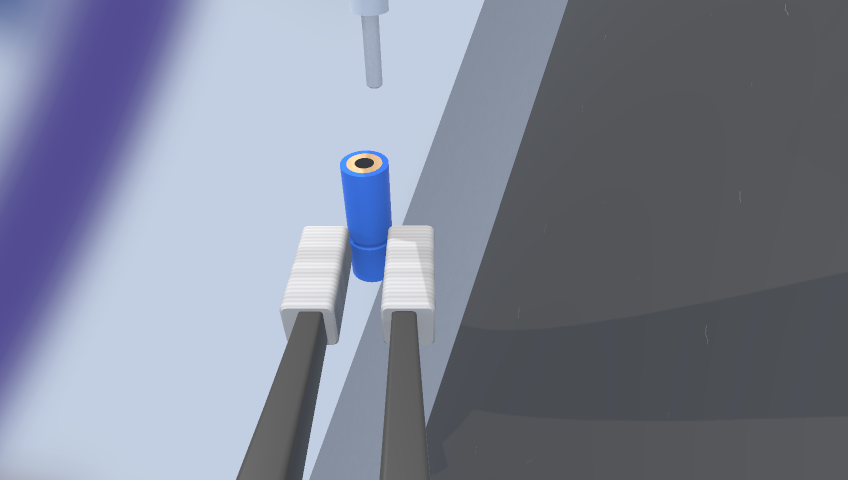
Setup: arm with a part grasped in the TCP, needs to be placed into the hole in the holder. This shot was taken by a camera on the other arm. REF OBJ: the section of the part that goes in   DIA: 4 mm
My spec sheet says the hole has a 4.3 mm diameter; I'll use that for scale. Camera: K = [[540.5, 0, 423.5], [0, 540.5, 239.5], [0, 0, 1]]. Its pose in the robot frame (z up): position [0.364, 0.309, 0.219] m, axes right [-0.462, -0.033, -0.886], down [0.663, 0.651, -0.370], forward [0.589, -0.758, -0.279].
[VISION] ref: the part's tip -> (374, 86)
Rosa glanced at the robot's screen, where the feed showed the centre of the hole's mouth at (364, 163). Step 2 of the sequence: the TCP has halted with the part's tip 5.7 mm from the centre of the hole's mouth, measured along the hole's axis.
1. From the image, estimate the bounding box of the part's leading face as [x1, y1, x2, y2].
[369, 84, 380, 88]
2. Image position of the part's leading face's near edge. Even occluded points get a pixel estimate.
(374, 88)
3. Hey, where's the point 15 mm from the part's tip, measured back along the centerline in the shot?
(370, 23)
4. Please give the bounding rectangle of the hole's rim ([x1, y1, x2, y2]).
[354, 158, 374, 168]
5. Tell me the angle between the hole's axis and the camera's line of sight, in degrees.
58 degrees
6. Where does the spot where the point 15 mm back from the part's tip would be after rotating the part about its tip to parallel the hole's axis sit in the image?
(370, 24)
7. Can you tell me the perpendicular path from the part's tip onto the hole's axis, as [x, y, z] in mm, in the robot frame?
[0.0, 26.1, 0.0]
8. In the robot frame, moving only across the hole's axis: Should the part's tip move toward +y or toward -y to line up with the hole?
+y
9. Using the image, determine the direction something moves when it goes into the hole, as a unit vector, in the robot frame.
[0.89, 0.00, -0.46]
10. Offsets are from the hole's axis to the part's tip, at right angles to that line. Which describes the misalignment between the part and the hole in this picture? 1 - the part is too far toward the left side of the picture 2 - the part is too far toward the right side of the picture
2
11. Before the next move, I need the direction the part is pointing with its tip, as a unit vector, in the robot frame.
[0.88, 0.04, -0.47]
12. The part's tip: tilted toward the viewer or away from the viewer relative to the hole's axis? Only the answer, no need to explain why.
Toward
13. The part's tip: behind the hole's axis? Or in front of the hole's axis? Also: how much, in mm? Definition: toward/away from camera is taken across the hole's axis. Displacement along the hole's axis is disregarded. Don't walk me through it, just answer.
Behind, 25.8 mm
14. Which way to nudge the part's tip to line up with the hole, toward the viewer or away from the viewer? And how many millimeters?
Toward, 25.8 mm
